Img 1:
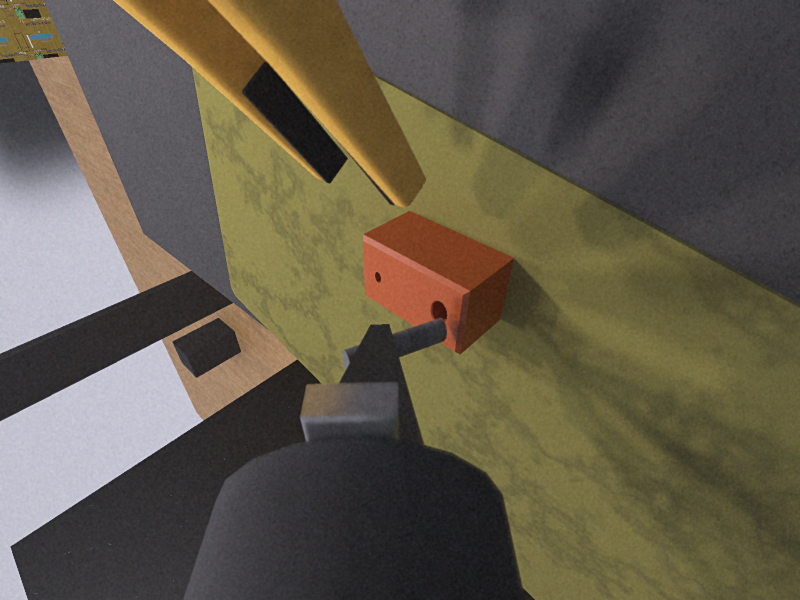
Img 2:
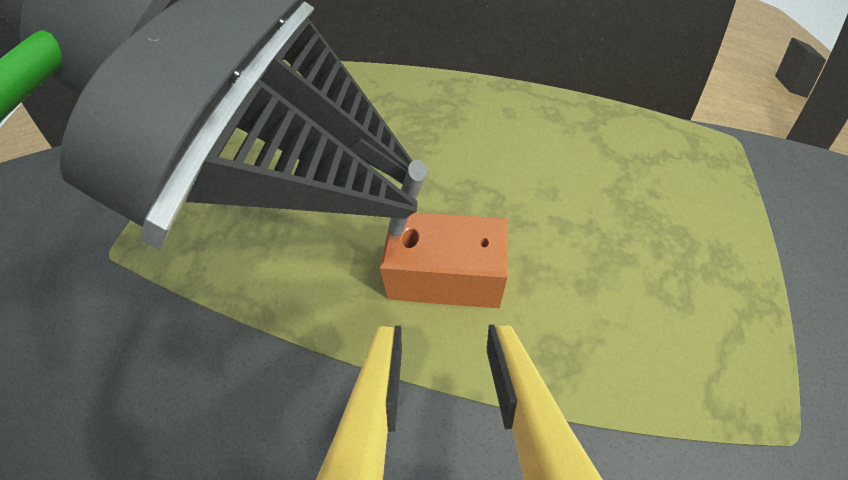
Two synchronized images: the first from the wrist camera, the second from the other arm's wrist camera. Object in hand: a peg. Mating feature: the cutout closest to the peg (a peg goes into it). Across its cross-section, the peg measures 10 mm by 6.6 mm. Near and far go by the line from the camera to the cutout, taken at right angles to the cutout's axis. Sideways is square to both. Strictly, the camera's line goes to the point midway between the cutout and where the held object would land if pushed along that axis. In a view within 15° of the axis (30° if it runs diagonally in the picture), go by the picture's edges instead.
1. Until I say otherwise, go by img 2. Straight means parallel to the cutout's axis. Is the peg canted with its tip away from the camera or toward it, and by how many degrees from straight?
Tip away from the camera, 7°

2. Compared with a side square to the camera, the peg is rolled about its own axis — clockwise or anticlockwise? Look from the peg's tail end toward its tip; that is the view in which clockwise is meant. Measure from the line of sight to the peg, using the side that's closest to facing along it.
anticlockwise

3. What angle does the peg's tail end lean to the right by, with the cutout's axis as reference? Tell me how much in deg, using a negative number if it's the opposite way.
17

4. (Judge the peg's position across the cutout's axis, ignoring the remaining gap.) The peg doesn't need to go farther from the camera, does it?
No, it doesn't.

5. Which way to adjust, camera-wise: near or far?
Near.
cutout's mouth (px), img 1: (438, 313)
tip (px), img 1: (441, 329)
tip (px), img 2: (396, 227)
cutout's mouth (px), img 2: (410, 237)
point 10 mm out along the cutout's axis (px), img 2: (408, 223)
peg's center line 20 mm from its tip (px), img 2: (406, 199)
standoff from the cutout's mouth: 5.3 mm
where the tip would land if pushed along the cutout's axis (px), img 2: (397, 234)
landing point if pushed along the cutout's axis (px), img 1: (450, 322)

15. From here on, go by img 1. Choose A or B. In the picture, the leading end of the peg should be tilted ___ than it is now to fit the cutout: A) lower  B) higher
B

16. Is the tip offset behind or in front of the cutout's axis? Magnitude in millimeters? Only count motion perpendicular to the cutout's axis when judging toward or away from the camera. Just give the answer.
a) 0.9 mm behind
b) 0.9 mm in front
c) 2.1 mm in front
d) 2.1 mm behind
c
